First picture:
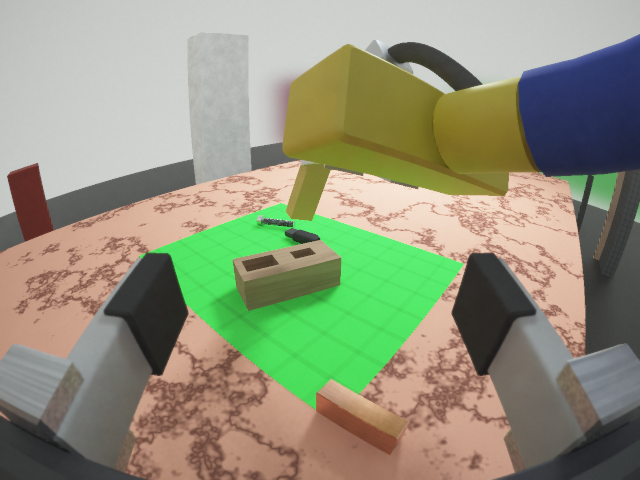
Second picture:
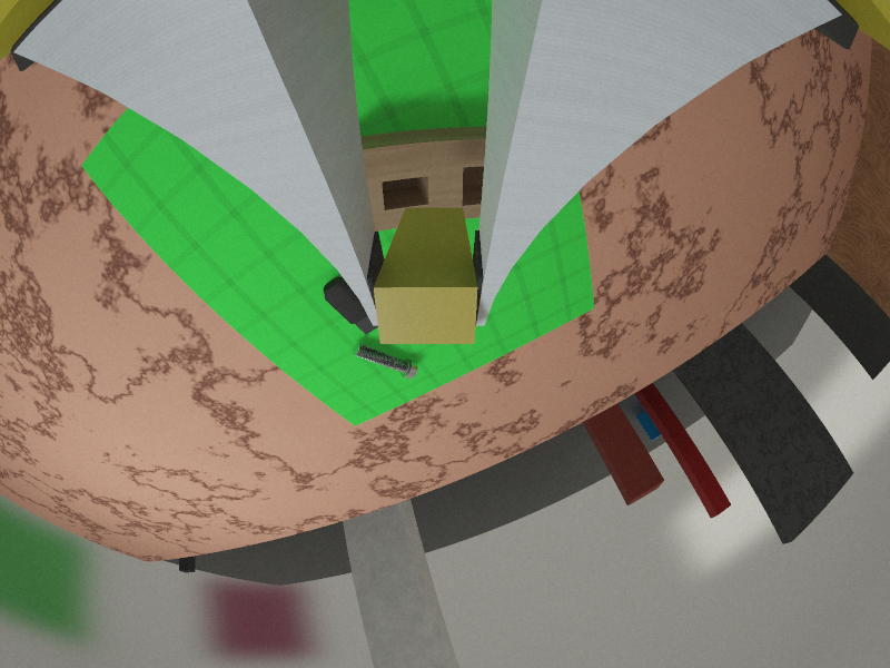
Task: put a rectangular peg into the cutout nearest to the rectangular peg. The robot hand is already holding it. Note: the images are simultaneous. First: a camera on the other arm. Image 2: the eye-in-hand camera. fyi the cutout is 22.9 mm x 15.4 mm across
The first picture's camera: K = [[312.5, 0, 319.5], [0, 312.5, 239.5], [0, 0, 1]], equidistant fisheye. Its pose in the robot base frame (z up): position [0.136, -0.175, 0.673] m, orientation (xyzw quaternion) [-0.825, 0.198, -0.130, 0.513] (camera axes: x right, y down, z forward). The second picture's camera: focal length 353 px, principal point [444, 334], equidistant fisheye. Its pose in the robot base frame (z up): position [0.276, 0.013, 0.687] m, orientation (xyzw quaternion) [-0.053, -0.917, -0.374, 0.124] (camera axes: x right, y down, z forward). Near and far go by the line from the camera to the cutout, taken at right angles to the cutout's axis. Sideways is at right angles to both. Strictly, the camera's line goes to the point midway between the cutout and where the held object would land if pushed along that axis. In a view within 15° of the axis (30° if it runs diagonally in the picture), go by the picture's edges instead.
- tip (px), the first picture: [298, 216]
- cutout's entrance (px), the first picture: [302, 253]
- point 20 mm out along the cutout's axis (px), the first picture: [302, 235]
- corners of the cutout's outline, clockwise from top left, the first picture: [289, 252], [309, 247], [316, 253], [295, 258]
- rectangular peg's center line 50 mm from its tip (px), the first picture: [315, 167]
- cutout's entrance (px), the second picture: [406, 193]
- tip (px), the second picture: [434, 225]
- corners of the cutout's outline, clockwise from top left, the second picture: [381, 182], [428, 176], [428, 204], [384, 210]
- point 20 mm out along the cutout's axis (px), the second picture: [413, 208]
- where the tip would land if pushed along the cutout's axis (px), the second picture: [414, 190]
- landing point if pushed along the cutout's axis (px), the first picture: [299, 254]
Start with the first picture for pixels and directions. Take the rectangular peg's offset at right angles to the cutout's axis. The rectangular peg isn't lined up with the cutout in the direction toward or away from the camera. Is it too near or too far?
Too near
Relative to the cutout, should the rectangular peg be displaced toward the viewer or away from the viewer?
Away from the viewer
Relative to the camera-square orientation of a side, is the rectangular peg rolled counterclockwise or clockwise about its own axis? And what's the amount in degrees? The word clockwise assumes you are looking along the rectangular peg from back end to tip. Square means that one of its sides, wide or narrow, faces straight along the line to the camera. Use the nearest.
counterclockwise, 29°
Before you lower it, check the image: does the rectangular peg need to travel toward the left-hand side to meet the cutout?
No
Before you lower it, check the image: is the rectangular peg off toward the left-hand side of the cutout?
Yes
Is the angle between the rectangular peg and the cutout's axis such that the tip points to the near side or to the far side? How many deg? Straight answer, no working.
far side, 3°
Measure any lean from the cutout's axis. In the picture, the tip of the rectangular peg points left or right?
left
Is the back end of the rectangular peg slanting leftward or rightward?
It slants rightward.
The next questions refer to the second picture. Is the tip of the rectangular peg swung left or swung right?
It's swung right.
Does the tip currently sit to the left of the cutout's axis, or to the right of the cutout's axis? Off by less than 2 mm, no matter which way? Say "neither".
right
